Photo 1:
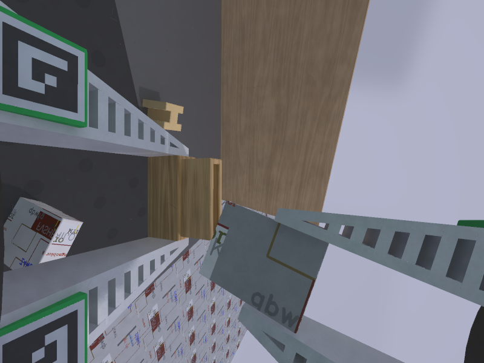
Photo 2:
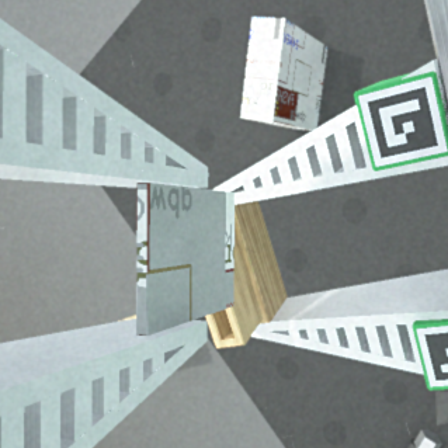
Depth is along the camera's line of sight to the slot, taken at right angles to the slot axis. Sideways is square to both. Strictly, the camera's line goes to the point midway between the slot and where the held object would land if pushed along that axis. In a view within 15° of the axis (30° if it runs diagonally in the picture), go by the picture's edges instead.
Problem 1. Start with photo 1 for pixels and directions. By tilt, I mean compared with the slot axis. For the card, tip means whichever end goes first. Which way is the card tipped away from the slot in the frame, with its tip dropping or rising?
rising
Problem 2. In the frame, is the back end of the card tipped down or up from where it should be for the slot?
down
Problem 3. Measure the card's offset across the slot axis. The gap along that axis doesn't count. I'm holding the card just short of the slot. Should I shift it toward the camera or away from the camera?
I should shift it away from the camera.
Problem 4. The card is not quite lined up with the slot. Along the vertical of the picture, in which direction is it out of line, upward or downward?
Downward
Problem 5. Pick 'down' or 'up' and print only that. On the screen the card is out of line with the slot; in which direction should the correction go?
up
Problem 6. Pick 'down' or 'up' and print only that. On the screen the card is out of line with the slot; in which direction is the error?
down
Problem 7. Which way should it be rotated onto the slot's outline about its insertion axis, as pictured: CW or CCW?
CCW
